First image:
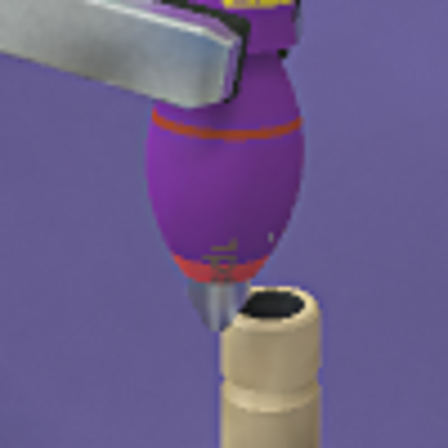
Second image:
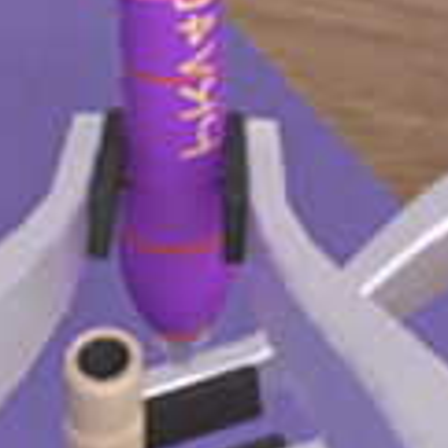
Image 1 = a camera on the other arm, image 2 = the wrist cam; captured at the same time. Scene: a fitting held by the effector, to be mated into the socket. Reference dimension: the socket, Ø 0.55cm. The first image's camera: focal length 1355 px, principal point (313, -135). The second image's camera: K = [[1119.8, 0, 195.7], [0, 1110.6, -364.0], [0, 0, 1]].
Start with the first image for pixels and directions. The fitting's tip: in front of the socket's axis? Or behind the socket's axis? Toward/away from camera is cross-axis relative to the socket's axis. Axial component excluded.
In front
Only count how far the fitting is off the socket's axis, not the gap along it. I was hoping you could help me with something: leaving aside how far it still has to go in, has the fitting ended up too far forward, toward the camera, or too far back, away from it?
forward
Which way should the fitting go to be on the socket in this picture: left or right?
right
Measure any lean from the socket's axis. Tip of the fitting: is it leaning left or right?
Left.
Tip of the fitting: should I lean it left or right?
Right.
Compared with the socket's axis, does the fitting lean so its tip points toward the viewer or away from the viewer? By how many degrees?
2° toward
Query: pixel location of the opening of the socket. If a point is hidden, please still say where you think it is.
(270, 304)
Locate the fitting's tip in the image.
(217, 325)
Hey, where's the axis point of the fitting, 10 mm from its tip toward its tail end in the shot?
(222, 206)
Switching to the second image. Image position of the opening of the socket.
(103, 357)
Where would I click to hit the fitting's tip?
(182, 359)
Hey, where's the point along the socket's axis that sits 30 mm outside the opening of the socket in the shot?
(104, 111)
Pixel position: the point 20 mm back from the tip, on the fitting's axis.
(176, 190)
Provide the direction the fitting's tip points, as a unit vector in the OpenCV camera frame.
[0.03, 0.99, 0.16]
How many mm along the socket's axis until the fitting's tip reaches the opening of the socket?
1.7 mm
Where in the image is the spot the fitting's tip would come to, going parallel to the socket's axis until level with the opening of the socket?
(181, 373)
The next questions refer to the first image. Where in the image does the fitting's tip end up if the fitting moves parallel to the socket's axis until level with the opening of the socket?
(217, 345)
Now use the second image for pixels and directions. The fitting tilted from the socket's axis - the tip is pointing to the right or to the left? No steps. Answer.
Right
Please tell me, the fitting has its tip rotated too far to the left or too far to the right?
Too far to the right.
